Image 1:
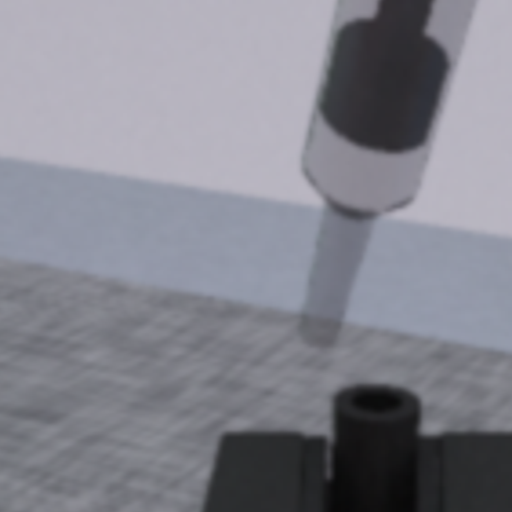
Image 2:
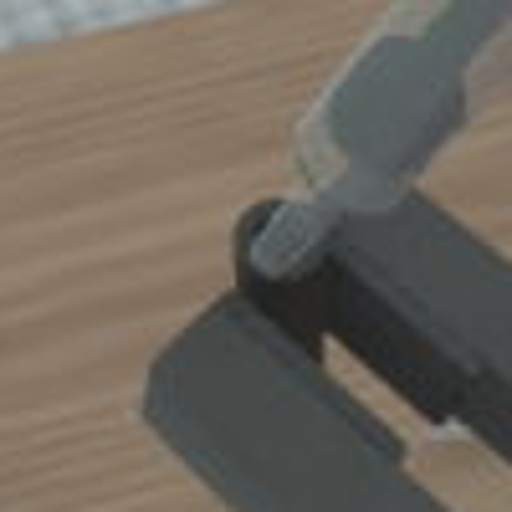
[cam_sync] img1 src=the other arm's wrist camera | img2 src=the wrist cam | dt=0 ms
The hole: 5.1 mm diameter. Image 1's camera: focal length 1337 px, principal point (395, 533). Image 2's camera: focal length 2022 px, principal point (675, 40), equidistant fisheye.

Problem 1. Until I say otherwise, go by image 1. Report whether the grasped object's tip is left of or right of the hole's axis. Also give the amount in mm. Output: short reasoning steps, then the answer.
Tip at (317, 335), hole at (376, 401)
Gap along the axis ≈ 8.0 mm
Pushed straight in, it lands at (316, 416)
Its miss has a component of 59.9 px left
Scale that way ≈ 10.5 px/mm
Offset = 59.9 / 10.5 = 5.7 mm
=> 5.7 mm left
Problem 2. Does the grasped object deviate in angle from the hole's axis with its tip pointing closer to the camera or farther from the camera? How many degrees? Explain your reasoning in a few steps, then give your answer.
If it were straight, the grasped object would be seen about 69° from end-on
It's seen about 50° from end-on
Its back end leans 69 - 50 = 19° closer to the camera, so its tip points farther from the camera
=> 19° farther
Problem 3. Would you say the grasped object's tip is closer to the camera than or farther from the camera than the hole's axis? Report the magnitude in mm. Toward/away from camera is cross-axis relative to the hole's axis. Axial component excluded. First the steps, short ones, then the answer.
Image 1: tip at (317, 335), hole at (376, 401)
Image 2: tip at (271, 256), hole at (280, 238)
Let g be the gap along the axis, d the offset away from image 1's camera, and s the offset to the right in image 1
s ≈ -5.7 mm
In image 1 it looks 5.8 mm out along the axis: 0.91 g + 0.41 d + 0.01 s = 5.8
In image 2 it looks -0.9 mm across the axis (right is positive): -0.76 d + 0.65 s = -0.9
Solving: g = 8.1 mm, d = -3.7 mm
=> 3.7 mm closer
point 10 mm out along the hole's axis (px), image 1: (380, 302)
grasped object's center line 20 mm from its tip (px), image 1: (367, 147)
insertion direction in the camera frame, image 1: [-0.04, 0.87, 0.50]
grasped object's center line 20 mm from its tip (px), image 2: (366, 142)
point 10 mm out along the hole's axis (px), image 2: (280, 176)
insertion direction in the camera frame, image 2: [-0.16, 0.60, 0.78]
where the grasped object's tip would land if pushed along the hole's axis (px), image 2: (271, 303)
